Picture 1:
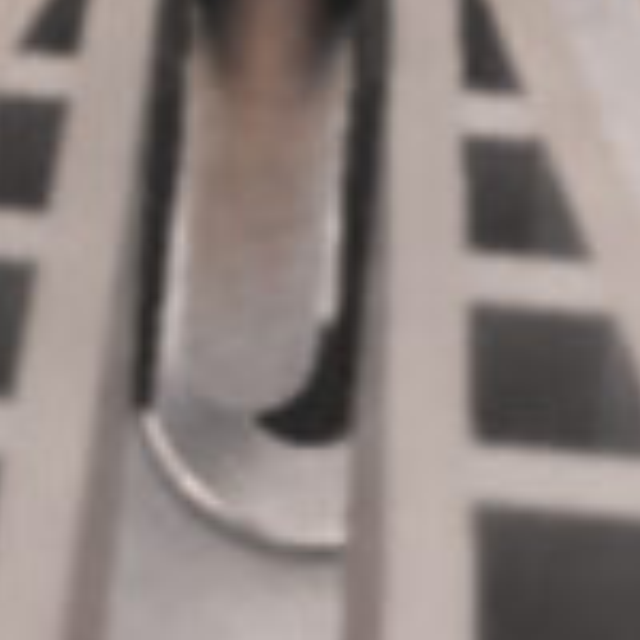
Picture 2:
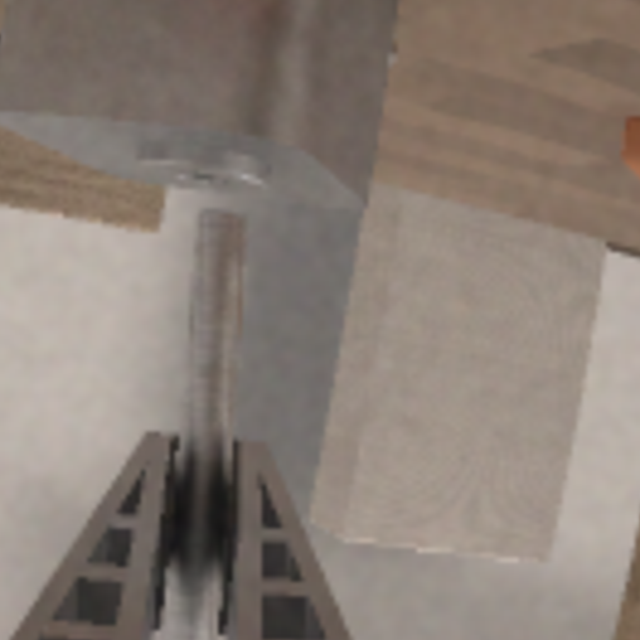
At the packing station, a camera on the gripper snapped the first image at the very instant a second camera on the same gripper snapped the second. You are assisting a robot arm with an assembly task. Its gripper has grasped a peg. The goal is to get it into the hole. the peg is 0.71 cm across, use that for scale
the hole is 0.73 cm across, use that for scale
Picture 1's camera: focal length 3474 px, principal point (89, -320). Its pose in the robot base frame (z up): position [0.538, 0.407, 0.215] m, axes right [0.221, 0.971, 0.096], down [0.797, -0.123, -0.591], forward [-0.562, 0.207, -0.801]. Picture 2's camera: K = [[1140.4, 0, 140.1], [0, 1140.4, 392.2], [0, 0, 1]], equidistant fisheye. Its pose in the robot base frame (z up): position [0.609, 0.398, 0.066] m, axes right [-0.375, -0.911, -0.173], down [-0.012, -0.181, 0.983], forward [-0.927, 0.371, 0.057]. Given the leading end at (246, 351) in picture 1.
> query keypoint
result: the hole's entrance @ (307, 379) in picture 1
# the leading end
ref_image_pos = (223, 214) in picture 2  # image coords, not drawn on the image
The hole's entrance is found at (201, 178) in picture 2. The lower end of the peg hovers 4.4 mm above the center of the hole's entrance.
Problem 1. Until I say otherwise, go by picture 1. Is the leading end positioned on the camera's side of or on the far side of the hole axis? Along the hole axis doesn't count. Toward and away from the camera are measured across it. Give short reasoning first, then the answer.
Picture 1: leading end at (246, 351), hole at (307, 379)
Picture 2: leading end at (223, 214), hole at (201, 178)
Let g be the gap along the axis, d the offset away from picture 1's camera, and s the offset to the right in picture 1
s ≈ -3.5 mm
In picture 1 it looks 0.3 mm out along the axis: 0.45 g + 0.89 d + 0.02 s = 0.3
In picture 2 it looks 4.2 mm out along the axis: 0.99 g + 0.14 d - 0.02 s = 4.2
Solving: g = 4.4 mm, d = -1.8 mm
Answer: camera's side
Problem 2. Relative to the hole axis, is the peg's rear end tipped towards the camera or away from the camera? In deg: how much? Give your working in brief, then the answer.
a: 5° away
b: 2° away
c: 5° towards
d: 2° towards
If it were straight, the peg would be seen about 27° from end-on
It's seen about 25° from end-on
Its rear end leans 27 - 25 = 2° towards the camera, so its leading end points away from the camera
Answer: d
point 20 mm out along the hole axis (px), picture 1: (366, 203)
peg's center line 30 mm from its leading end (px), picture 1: (269, 67)
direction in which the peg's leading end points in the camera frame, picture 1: [0.00, 0.59, 0.81]
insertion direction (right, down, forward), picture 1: [-0.10, 0.59, 0.80]
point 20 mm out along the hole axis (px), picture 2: (175, 324)
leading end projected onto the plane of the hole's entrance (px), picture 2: (229, 181)
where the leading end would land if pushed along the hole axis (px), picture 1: (235, 387)
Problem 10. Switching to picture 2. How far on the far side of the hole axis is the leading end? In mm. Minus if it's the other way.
-1.1
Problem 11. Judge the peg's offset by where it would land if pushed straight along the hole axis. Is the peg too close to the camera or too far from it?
Too close
